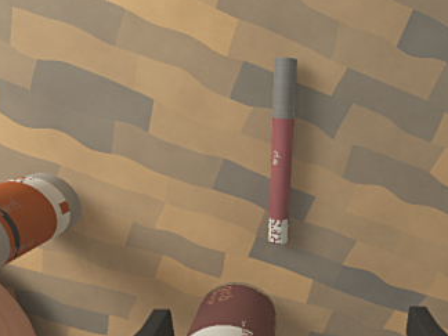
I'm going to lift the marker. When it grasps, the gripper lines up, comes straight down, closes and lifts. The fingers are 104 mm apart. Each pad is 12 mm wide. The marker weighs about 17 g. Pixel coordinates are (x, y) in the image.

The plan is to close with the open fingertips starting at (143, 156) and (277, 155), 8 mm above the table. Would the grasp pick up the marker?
No.
